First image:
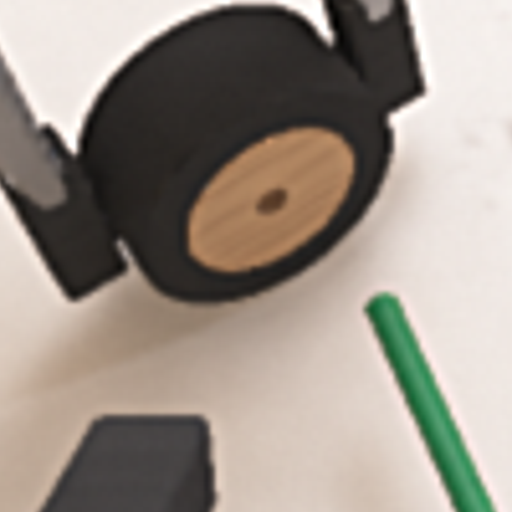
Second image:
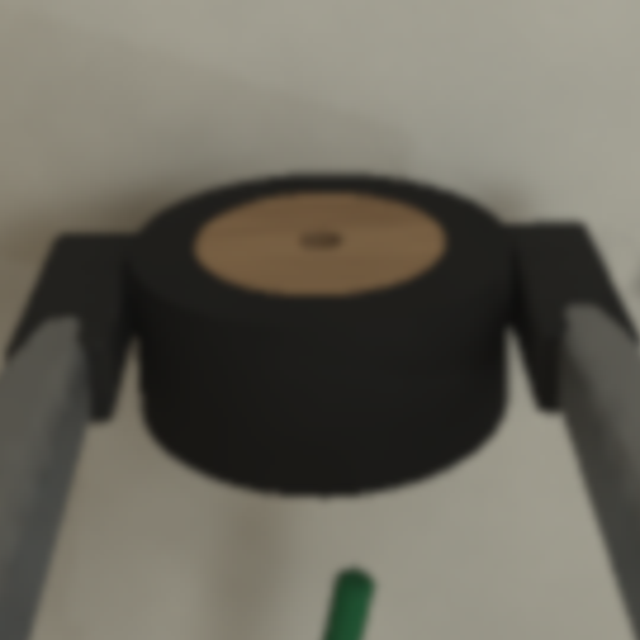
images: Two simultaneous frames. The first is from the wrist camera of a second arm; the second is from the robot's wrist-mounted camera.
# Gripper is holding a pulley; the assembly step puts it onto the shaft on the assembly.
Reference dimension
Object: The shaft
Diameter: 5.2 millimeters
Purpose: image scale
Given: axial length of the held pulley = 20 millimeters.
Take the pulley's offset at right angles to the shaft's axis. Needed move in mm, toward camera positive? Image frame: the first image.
2 mm

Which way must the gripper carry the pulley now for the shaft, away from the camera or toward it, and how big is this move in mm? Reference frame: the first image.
Toward the camera, 2 mm.

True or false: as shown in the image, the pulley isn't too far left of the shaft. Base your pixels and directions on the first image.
False

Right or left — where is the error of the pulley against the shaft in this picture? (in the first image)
Left

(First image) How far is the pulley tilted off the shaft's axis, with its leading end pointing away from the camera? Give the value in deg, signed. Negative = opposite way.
-4

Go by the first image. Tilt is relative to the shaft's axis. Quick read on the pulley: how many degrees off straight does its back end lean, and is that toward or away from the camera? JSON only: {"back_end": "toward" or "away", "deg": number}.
{"back_end": "away", "deg": 4}
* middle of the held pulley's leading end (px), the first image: (272, 201)
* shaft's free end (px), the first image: (379, 299)
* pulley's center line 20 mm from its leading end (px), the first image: (207, 116)
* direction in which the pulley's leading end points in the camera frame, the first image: [0.57, 0.67, -0.47]
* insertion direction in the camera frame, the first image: [0.41, 0.80, -0.44]
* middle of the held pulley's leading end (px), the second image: (323, 396)
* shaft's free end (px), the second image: (356, 577)
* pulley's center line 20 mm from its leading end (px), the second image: (320, 243)
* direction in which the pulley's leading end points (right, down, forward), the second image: [0.03, 0.95, 0.32]
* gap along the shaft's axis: 24 mm
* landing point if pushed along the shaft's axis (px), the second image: (292, 552)
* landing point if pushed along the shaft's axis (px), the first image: (328, 330)
